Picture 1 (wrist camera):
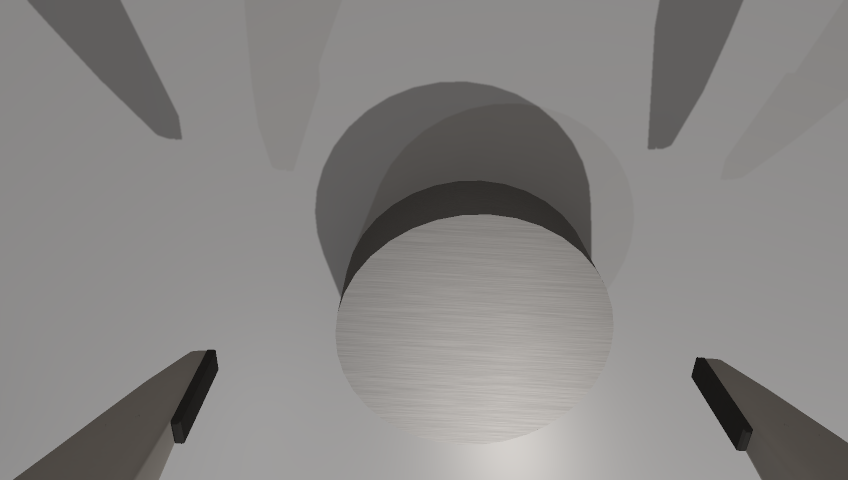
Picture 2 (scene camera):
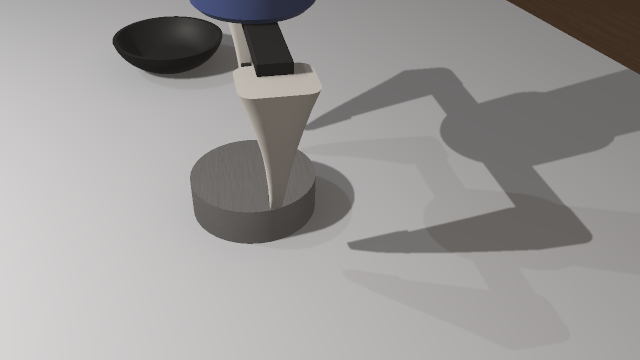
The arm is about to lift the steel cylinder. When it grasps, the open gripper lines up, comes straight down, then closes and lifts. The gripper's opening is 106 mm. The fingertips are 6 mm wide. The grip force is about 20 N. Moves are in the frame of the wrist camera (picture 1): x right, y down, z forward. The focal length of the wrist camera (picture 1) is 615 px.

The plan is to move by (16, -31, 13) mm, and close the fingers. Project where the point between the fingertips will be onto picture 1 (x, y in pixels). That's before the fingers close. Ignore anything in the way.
(518, 224)

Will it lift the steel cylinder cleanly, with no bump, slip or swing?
No.

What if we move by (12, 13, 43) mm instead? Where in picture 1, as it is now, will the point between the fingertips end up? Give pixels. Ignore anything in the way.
(491, 377)
